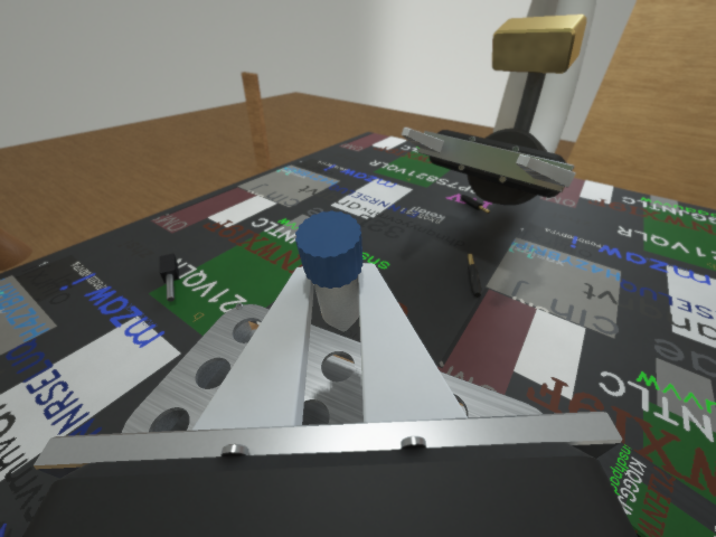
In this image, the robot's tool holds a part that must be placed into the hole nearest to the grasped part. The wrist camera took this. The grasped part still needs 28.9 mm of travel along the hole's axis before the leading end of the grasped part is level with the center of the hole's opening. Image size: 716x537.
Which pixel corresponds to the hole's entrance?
(338,365)
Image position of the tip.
(343,327)
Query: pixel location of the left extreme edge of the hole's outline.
(321,367)
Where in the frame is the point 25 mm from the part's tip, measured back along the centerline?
(338,293)
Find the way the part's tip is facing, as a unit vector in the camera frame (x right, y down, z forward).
[0.05, 0.63, 0.77]
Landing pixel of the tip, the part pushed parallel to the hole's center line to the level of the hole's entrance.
(346,362)
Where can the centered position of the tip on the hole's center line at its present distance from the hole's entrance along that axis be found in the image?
(333,330)
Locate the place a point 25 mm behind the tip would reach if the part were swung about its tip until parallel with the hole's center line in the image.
(340,287)
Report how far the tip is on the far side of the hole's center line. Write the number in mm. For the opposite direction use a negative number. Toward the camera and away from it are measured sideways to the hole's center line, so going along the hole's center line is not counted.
0.9
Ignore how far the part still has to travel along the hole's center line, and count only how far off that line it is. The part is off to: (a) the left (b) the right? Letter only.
b
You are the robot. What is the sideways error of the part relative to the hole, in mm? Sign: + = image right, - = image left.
+4.4 mm
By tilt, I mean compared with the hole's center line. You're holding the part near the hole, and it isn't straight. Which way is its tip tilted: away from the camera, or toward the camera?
away
